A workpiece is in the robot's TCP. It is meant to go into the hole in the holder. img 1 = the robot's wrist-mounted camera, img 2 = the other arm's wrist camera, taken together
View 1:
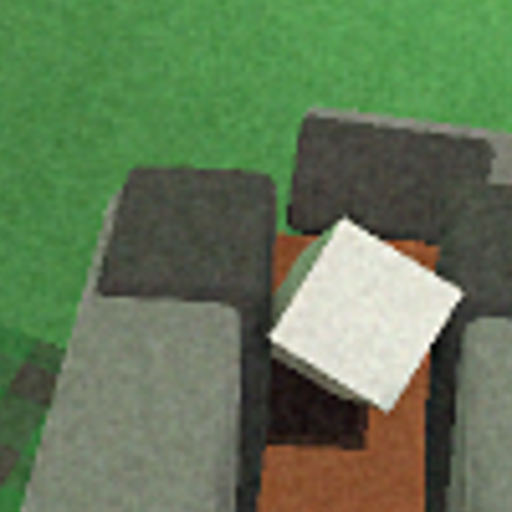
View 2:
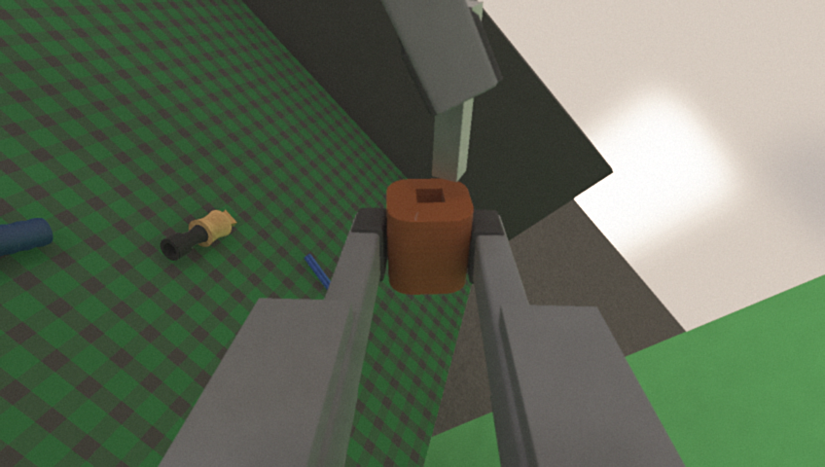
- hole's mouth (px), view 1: [314, 393]
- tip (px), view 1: [319, 322]
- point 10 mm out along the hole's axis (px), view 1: [317, 396]
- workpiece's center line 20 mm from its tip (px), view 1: [336, 320]
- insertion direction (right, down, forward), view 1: [0.00, -0.01, 1.00]
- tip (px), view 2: [449, 173]
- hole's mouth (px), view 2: [430, 195]
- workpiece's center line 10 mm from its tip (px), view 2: [451, 142]
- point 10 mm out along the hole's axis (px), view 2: [431, 165]
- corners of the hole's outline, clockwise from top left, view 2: [415, 188], [442, 188], [445, 202], [417, 202]
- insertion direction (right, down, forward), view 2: [-0.01, 0.82, 0.57]
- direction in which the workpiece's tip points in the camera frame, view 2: [-0.02, 0.80, 0.60]
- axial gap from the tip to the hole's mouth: 0.74 cm
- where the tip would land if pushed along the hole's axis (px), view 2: [447, 194]
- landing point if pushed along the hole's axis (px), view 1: [317, 323]
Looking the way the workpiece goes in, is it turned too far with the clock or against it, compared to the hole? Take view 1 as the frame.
With it
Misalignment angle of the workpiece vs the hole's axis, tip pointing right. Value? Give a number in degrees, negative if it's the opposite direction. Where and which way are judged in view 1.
-2
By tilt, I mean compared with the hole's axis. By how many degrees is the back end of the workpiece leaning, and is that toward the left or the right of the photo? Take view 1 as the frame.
2°, toward the right.
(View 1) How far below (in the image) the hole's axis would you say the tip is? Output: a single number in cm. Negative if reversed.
-0.54
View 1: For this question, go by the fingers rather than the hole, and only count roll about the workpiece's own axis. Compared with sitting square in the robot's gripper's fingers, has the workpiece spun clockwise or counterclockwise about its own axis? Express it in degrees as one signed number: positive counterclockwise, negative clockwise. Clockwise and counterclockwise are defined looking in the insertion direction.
-29
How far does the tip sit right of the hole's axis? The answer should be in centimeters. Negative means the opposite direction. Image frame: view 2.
0.53
